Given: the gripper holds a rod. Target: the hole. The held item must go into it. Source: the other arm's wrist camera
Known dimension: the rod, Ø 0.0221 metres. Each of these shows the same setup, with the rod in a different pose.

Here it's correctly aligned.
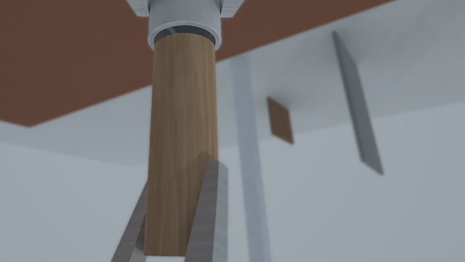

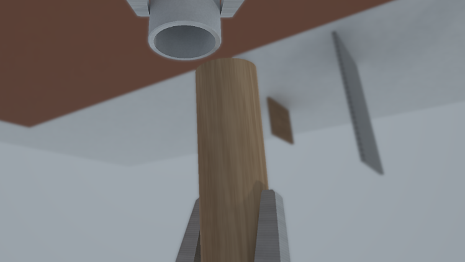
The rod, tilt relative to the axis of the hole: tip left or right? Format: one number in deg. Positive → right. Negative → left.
-1
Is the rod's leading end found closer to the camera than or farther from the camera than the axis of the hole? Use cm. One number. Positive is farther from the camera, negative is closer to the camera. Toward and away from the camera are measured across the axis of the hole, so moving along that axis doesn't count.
0.4
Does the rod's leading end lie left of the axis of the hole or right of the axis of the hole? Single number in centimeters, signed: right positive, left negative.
1.5
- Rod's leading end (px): (225, 71)

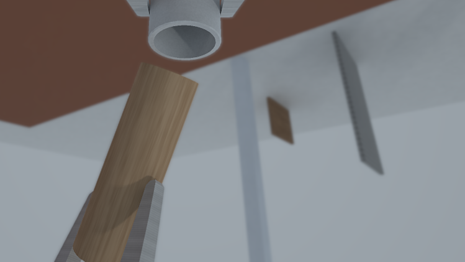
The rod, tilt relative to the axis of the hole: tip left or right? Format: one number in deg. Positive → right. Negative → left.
19
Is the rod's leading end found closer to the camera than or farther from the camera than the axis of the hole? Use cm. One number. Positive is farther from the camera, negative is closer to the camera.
0.3
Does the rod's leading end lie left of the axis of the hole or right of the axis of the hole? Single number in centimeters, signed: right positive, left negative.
-0.5
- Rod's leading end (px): (170, 73)

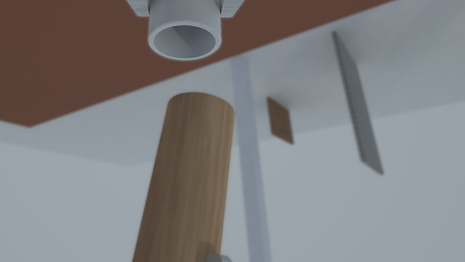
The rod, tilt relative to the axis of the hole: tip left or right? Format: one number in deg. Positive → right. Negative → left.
9
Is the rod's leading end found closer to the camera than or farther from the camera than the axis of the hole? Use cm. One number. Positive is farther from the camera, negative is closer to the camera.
-0.3
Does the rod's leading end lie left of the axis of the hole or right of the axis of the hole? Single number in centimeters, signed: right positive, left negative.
0.6
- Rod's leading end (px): (200, 110)

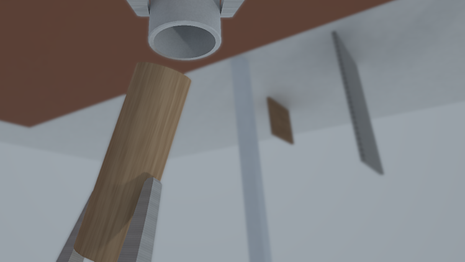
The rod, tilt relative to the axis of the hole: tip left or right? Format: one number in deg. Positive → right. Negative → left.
16
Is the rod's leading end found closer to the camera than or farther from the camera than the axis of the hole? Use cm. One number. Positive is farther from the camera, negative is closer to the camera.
1.0
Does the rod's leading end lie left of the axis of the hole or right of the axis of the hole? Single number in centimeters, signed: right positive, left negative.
-0.7
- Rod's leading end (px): (164, 73)

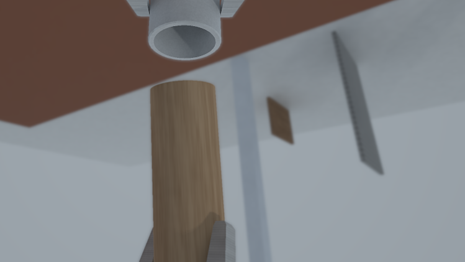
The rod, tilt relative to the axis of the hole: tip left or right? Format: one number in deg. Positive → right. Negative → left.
-3
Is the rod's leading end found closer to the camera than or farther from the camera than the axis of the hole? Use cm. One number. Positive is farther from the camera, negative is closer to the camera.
-0.2
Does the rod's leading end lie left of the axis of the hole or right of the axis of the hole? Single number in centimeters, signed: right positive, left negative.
-0.1
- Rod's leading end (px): (182, 89)

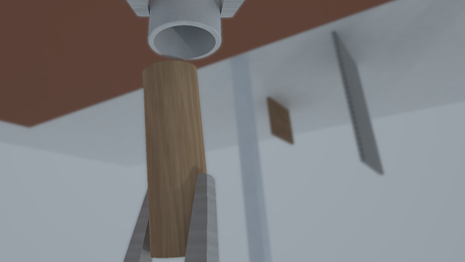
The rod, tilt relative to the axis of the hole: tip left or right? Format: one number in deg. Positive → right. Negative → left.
-5
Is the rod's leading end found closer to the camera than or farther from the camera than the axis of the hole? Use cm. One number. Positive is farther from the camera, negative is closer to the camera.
1.7
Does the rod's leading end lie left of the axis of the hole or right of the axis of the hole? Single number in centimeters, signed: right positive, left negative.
-0.5
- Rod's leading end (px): (169, 71)

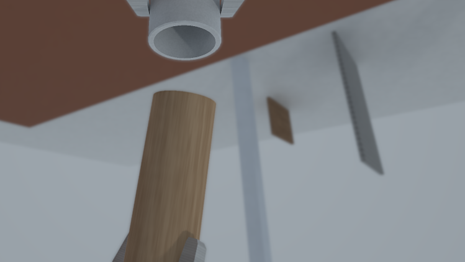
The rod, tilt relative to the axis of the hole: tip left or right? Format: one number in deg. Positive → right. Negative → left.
8
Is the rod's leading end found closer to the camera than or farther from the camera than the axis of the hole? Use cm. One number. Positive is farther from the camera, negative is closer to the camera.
0.2
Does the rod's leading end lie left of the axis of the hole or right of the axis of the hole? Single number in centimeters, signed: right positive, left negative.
0.0
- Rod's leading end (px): (184, 100)
